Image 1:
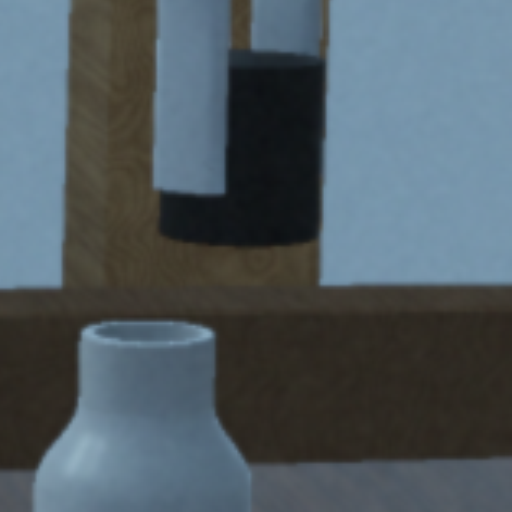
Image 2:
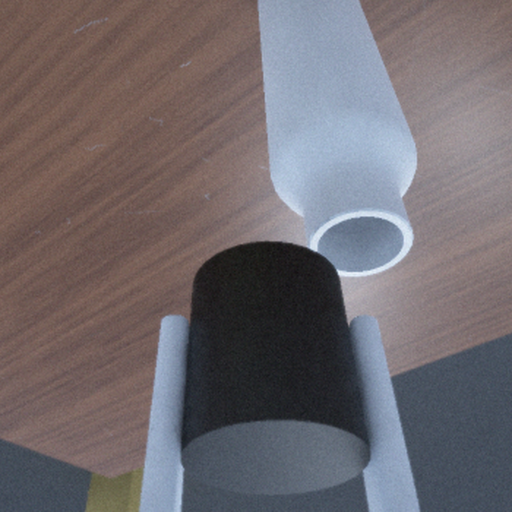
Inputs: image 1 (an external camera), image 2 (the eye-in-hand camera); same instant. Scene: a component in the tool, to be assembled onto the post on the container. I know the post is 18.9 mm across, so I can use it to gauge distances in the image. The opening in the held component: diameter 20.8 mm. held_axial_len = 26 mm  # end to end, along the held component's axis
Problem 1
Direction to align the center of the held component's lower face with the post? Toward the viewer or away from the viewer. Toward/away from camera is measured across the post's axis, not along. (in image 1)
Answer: Toward
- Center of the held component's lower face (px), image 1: (239, 234)
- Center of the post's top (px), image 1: (148, 332)
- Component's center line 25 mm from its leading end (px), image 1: (245, 62)
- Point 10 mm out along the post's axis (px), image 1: (150, 262)
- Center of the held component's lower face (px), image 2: (266, 287)
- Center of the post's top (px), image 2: (360, 245)
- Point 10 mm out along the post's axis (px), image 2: (370, 292)
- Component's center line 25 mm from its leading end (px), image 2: (274, 456)
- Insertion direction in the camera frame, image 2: [0.00, -0.66, 0.75]
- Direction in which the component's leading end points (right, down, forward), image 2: [0.00, -0.66, 0.75]
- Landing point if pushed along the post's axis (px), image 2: (263, 229)
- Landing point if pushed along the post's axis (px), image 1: (236, 317)
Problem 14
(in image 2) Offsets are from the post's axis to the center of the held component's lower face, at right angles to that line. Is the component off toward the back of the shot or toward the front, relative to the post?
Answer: Toward the front
